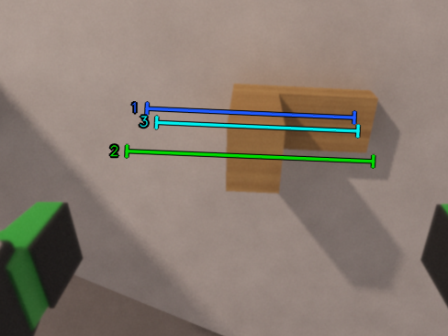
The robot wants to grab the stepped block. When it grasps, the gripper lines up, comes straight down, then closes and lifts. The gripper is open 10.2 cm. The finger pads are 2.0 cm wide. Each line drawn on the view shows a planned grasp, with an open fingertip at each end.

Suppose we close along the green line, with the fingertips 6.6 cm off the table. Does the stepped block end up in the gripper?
No.
